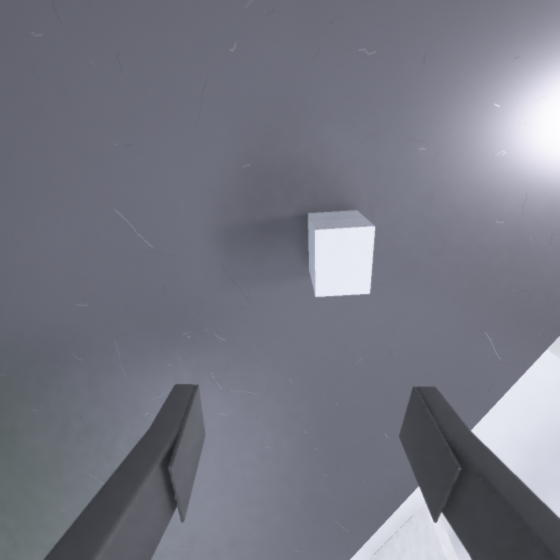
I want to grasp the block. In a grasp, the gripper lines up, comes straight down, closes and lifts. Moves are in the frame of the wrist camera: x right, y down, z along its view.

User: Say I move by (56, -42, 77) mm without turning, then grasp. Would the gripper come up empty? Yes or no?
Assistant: Yes

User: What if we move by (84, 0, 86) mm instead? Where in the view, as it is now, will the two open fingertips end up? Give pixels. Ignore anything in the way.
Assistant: (372, 349) and (480, 351)

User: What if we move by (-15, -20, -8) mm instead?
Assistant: (145, 358) and (367, 360)

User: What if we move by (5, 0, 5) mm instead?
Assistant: (221, 404) and (413, 406)

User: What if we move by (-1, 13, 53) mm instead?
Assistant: (228, 389) and (360, 390)
